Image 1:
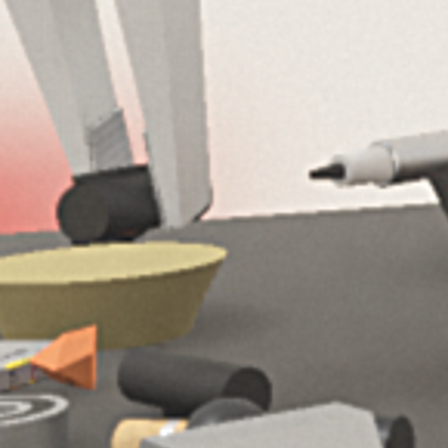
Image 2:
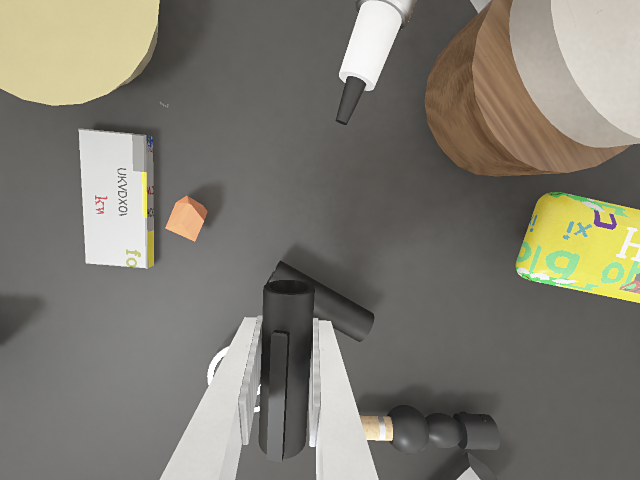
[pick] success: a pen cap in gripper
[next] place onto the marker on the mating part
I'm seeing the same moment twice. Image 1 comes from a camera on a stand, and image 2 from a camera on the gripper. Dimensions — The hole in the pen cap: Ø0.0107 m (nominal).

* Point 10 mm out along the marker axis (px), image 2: (326, 161)
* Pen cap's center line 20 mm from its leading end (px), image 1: (144, 201)
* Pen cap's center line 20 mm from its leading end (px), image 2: (286, 355)
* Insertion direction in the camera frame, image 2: [0.35, -0.92, -0.17]
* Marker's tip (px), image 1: (312, 175)
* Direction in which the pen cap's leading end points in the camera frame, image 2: [0.06, -0.99, -0.16]
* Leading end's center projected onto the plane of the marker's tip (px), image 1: (318, 172)
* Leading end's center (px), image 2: (289, 286)
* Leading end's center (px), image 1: (189, 193)
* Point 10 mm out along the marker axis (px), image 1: (284, 180)
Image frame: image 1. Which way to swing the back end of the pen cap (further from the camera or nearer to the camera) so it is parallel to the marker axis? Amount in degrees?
17 degrees further
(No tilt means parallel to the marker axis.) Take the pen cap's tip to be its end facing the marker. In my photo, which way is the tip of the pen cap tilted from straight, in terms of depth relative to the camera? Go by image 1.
Away from the camera
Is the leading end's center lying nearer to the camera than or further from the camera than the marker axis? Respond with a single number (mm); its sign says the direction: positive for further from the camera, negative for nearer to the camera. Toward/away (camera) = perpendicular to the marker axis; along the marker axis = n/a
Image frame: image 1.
-2.4
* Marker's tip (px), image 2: (341, 122)
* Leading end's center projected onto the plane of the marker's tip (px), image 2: (350, 125)
